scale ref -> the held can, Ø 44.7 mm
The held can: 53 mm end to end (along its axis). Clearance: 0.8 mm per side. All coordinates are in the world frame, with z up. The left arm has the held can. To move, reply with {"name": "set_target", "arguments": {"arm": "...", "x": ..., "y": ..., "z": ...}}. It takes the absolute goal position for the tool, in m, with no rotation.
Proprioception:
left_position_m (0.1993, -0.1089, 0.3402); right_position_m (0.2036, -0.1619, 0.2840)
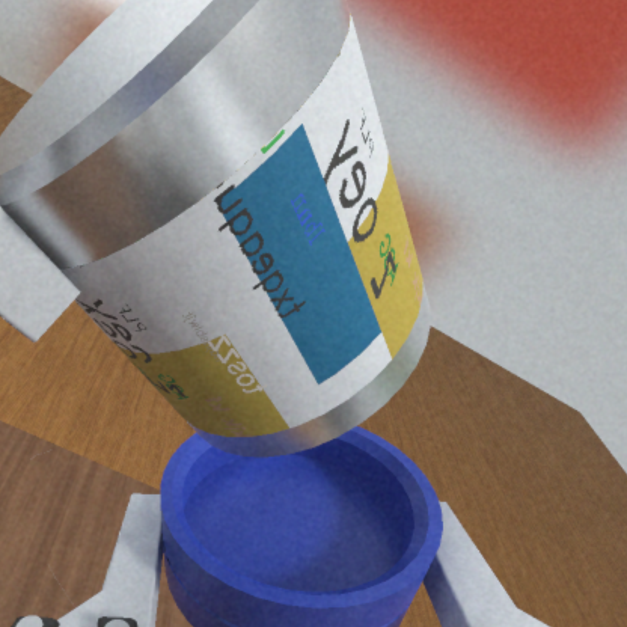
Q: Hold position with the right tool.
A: {"name": "set_target", "arguments": {"arm": "right", "x": 0.2036, "y": -0.1619, "z": 0.2840}}
